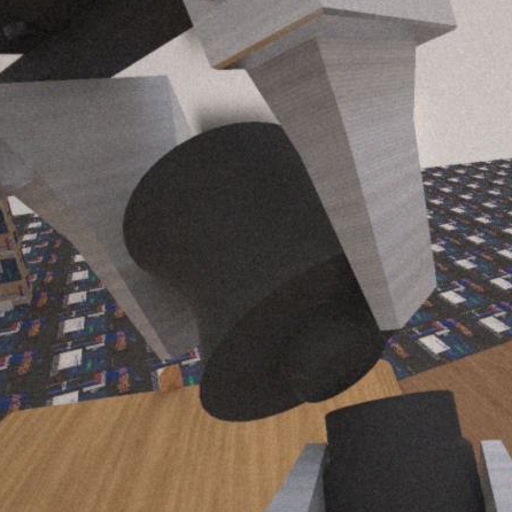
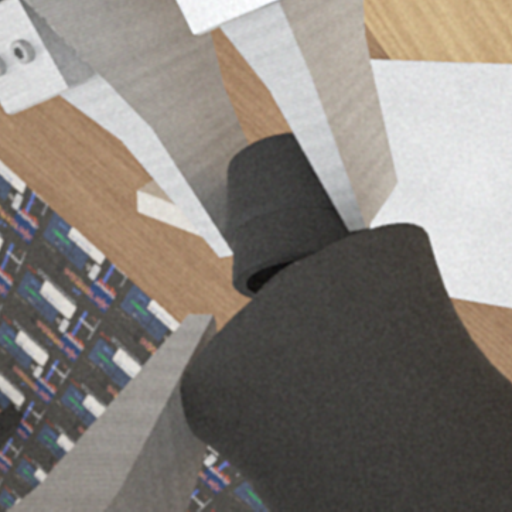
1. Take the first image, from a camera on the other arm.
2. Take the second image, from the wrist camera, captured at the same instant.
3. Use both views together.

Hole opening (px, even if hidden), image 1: [389, 403]
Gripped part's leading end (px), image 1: [345, 369]
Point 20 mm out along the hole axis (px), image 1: [374, 301]
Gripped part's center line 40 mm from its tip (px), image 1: [245, 224]
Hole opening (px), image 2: [301, 280]
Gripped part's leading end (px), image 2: [294, 290]
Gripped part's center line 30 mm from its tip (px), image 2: [407, 465]
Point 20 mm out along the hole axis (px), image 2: [306, 402]
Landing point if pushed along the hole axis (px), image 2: [292, 255]
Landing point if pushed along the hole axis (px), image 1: [349, 405]
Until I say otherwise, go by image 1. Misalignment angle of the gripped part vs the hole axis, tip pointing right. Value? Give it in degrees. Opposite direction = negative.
+25.8
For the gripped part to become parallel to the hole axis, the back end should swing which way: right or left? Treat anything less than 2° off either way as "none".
Right
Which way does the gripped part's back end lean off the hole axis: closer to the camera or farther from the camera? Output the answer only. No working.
Farther
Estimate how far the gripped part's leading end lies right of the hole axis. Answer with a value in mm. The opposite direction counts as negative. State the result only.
-7.0
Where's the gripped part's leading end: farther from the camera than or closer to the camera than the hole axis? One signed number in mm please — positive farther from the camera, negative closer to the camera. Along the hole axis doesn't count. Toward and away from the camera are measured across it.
-9.7
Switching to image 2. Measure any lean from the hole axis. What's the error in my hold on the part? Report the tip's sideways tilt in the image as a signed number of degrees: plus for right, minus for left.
-28.1°
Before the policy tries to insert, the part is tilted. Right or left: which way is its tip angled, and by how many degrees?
Left, 28.1 degrees
